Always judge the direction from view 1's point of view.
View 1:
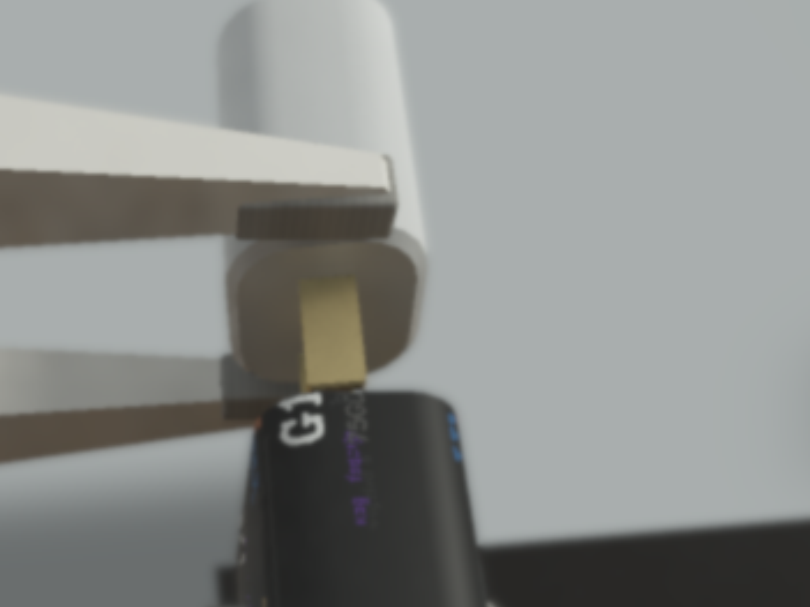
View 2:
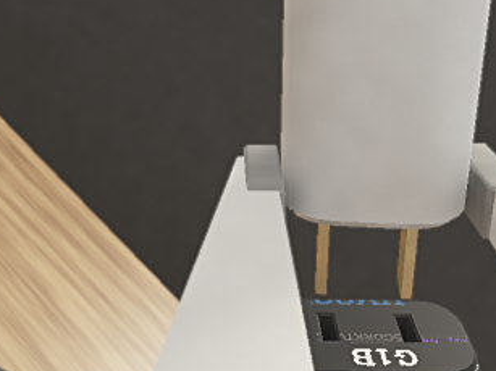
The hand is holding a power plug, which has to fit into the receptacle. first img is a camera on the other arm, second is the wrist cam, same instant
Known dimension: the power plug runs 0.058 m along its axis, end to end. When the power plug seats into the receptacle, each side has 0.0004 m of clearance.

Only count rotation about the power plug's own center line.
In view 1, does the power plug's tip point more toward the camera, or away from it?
toward
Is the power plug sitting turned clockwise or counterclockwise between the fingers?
counterclockwise
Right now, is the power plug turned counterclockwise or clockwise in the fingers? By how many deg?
counterclockwise, 7°
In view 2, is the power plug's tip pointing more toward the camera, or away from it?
away
